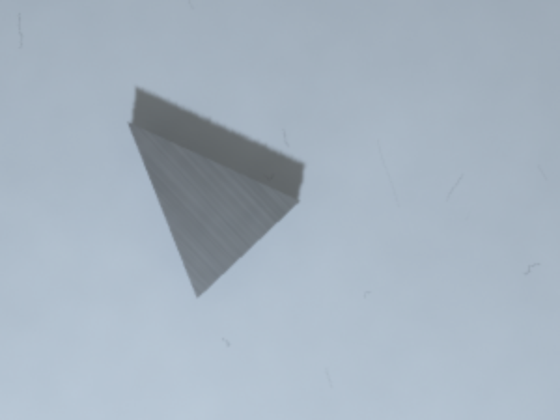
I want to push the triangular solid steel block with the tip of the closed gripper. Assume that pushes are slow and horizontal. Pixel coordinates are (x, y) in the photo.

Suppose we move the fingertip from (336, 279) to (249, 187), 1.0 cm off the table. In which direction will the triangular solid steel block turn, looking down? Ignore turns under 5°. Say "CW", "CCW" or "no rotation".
CCW
